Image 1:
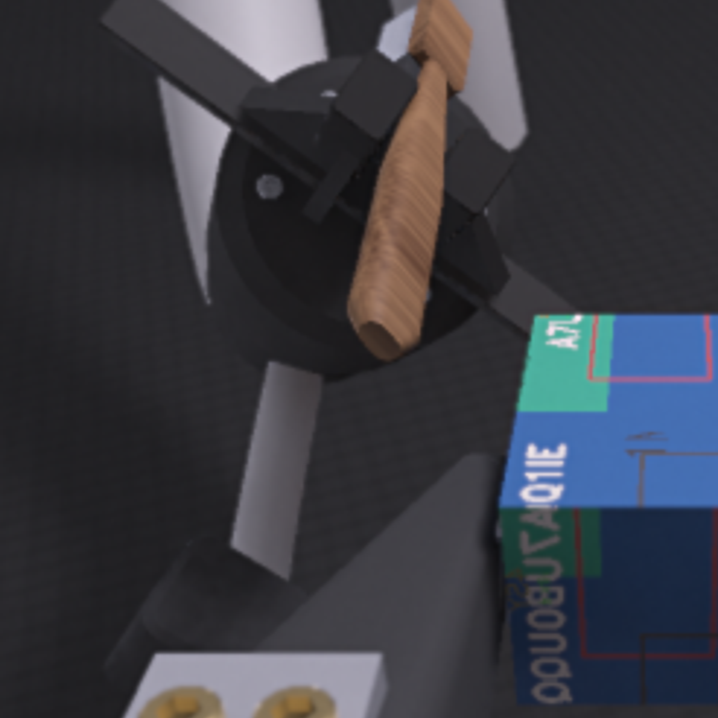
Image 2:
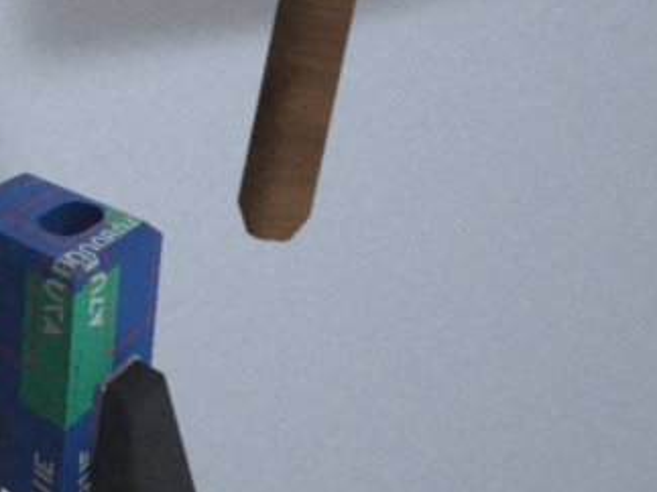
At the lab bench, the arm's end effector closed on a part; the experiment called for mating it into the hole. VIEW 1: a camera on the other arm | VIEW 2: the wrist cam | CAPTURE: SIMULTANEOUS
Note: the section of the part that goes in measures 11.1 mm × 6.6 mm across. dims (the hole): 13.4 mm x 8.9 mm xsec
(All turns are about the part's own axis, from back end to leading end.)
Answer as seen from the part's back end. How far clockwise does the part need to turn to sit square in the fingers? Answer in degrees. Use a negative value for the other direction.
21
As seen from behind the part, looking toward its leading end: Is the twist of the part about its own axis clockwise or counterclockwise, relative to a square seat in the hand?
counterclockwise
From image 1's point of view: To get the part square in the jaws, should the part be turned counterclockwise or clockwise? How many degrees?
21° counterclockwise
